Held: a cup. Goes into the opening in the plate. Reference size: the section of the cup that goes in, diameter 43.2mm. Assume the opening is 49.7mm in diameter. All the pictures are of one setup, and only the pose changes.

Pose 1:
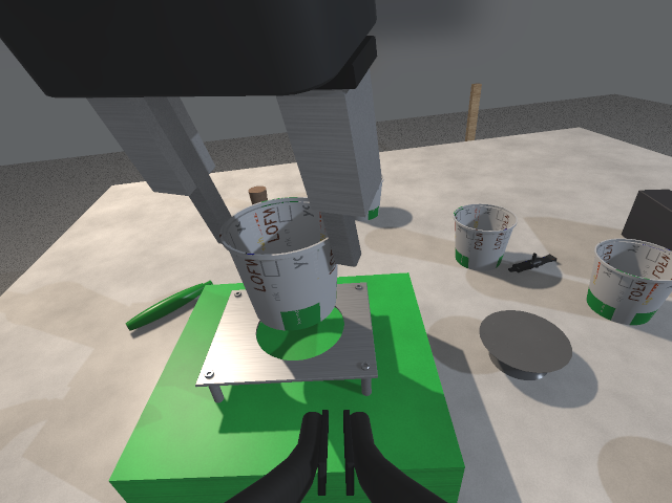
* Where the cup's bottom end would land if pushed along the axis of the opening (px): [300, 325]
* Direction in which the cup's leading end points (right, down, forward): [0.08, 0.84, 0.54]

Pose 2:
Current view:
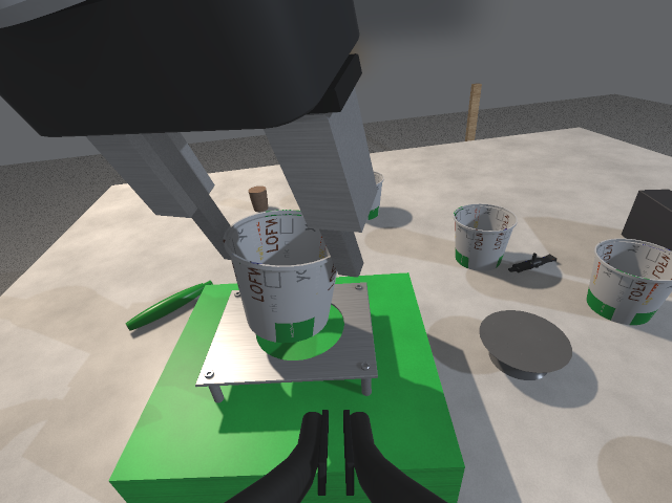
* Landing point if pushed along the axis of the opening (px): [291, 330]
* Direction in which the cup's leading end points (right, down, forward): [-0.05, 0.86, 0.50]

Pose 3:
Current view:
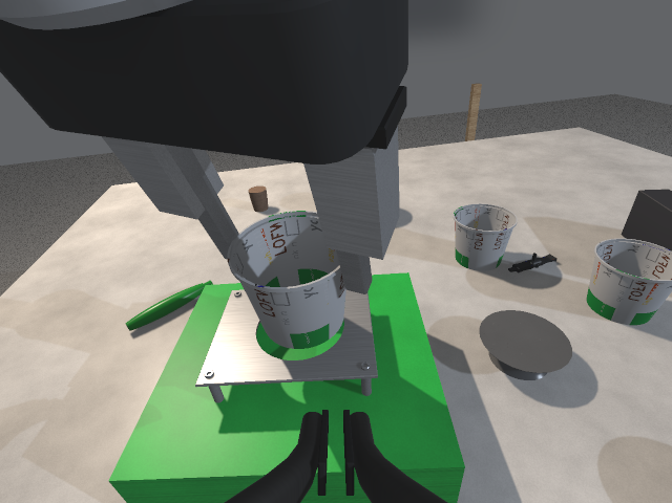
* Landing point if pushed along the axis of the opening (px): [306, 330]
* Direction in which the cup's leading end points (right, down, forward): [0.07, 0.78, 0.63]

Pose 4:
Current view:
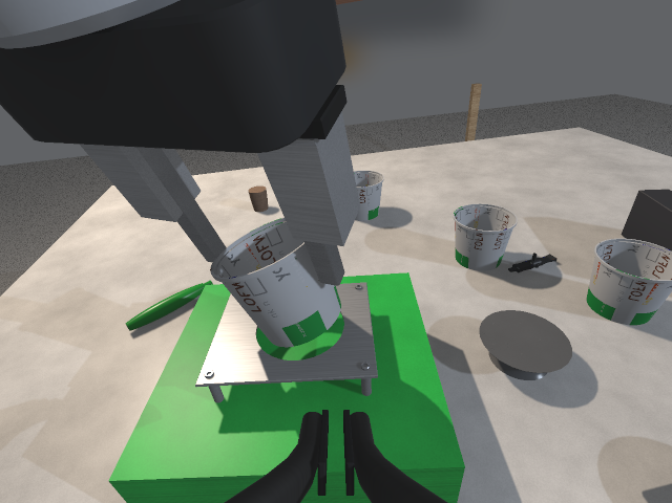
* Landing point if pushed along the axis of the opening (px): [305, 328]
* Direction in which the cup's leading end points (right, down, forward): [0.36, 0.83, 0.43]

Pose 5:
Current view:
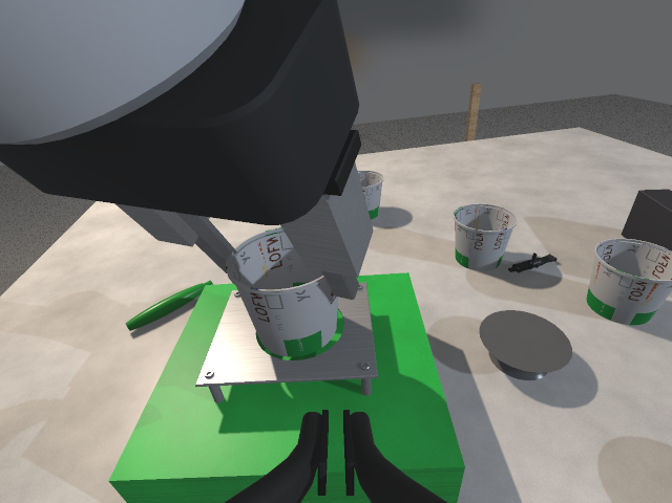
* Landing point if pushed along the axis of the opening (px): [298, 327]
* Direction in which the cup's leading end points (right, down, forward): [0.08, 0.84, 0.54]
